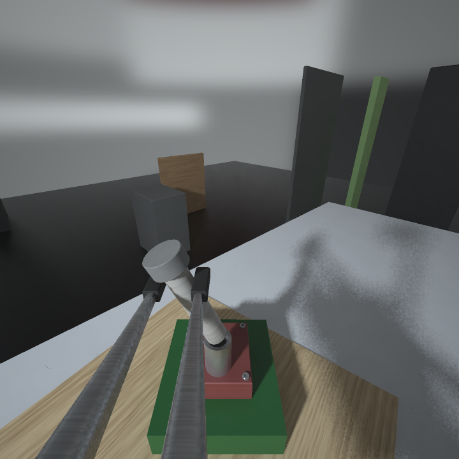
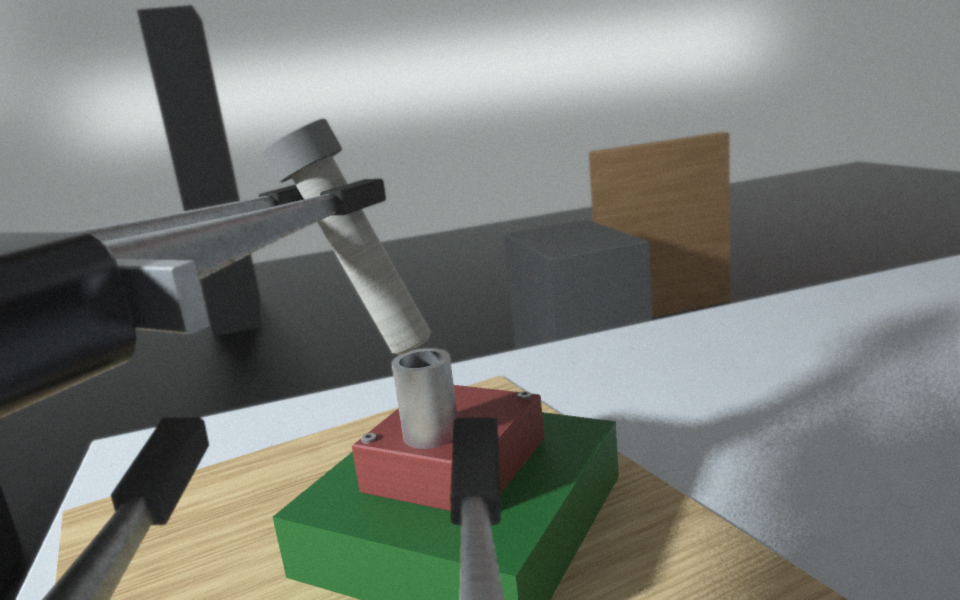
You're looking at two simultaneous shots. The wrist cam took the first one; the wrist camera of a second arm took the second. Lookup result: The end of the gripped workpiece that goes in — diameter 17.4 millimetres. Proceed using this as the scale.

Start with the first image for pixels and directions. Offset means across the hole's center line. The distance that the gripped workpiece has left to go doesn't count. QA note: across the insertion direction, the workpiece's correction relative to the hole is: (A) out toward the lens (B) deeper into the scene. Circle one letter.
B
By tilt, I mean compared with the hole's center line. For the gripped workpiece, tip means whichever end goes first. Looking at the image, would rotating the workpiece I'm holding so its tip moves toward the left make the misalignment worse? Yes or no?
No
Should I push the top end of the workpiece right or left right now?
Right
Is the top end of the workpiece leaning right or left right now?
Left
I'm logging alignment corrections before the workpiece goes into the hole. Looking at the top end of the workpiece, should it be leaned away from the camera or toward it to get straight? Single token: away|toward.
away
